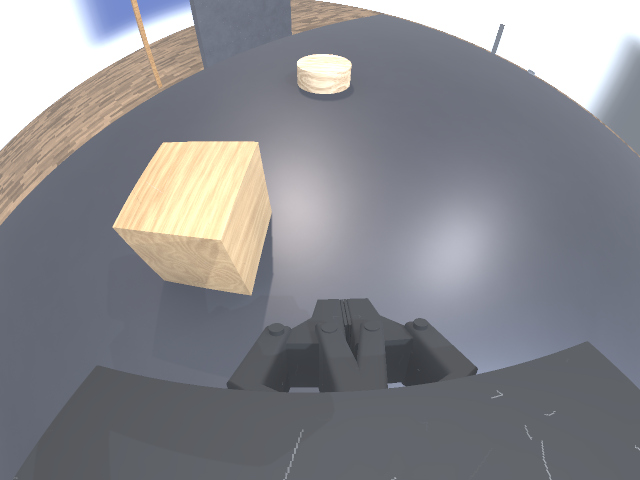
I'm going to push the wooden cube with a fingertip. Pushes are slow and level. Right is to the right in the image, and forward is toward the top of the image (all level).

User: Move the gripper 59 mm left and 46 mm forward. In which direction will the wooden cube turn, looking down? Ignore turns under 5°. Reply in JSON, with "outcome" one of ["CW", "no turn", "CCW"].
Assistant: {"outcome": "CW"}

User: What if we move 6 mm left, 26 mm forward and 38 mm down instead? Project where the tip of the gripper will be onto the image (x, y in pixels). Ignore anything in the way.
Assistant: (324, 293)

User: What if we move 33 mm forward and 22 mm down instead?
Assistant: (336, 268)

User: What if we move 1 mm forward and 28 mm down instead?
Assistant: (337, 333)

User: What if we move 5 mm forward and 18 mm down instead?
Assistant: (338, 320)

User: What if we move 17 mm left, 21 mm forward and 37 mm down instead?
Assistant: (303, 300)

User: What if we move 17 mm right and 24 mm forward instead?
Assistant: (381, 263)
